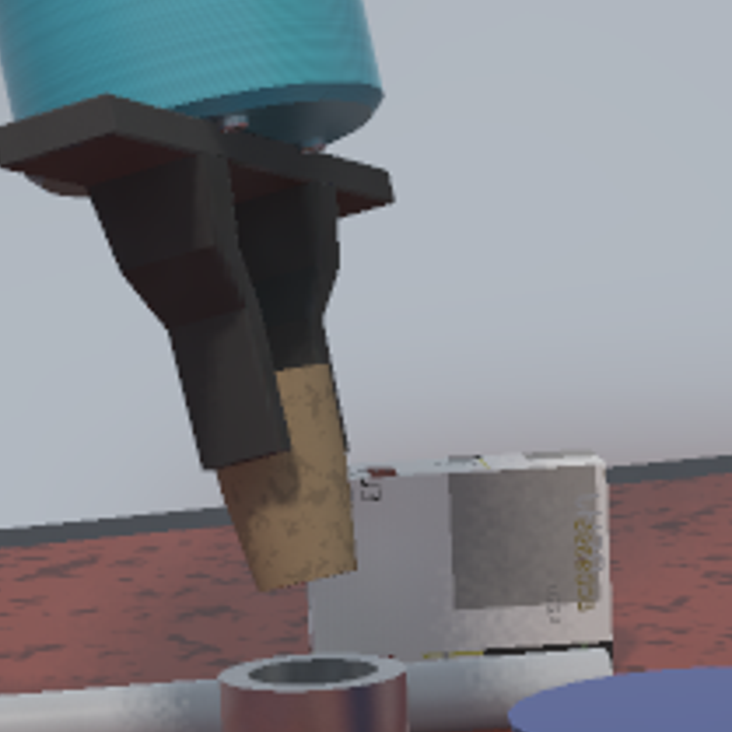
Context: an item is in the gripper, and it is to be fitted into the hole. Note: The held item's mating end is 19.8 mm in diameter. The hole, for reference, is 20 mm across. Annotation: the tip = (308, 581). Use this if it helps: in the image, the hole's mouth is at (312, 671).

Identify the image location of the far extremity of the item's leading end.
(309, 581)
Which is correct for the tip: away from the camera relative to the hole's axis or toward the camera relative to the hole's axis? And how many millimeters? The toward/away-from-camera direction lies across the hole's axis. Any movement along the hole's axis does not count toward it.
Hard to tell from this view: probably between 2 mm toward and 10 mm away. A closer look or another angle would help.
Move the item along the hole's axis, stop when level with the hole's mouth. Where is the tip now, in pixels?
(312, 671)
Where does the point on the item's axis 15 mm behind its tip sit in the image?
(286, 485)
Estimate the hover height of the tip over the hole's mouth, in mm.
14 mm
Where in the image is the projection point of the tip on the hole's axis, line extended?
(307, 581)
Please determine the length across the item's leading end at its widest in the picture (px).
101 px
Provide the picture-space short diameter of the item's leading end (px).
1 px
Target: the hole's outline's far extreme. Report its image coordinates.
(311, 659)
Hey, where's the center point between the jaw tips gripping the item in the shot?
(277, 461)
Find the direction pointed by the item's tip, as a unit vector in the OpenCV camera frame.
[0.22, 0.97, 0.01]
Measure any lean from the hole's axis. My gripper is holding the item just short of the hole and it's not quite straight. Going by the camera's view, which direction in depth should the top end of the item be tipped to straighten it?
Toward the camera
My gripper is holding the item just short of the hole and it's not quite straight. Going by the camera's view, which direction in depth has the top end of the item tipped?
Away from the camera
